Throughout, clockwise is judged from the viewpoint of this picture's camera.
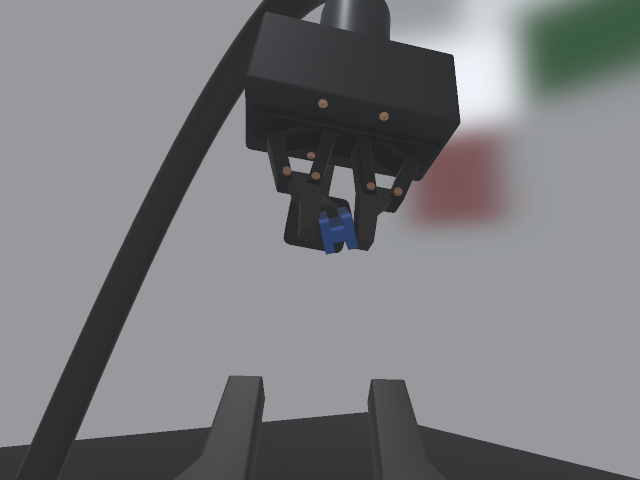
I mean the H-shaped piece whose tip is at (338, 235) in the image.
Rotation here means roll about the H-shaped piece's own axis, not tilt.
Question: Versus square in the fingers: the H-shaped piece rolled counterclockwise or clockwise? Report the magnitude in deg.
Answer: 22 deg counterclockwise
